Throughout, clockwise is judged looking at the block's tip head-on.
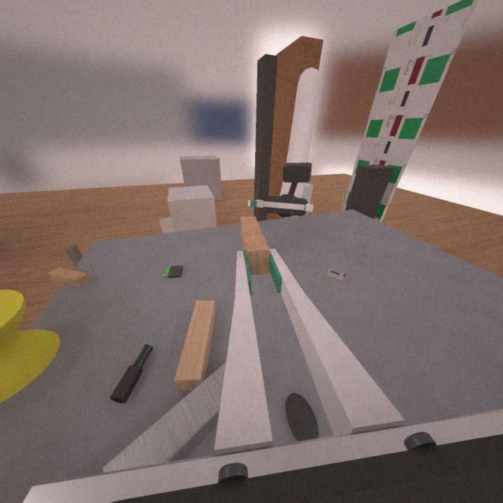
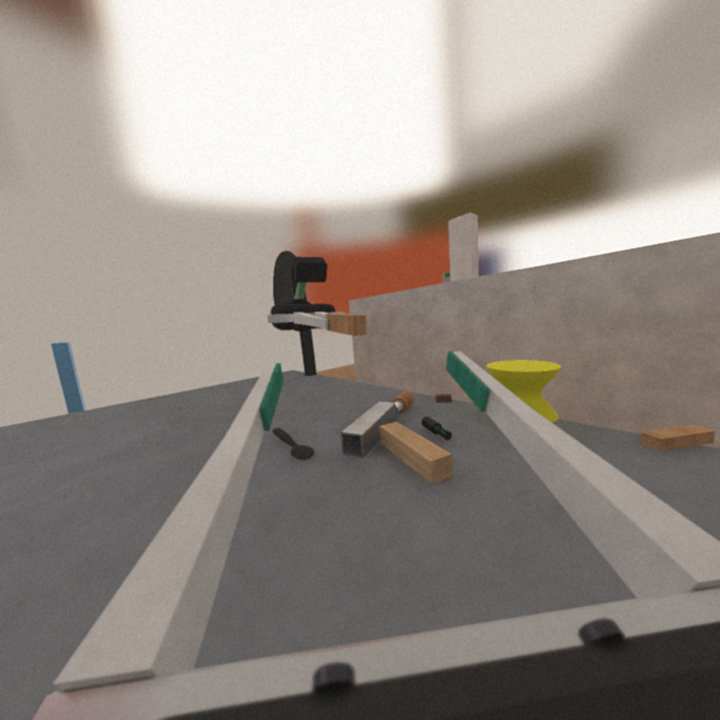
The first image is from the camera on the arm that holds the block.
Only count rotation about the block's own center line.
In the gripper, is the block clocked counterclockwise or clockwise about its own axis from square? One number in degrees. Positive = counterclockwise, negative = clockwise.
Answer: 0
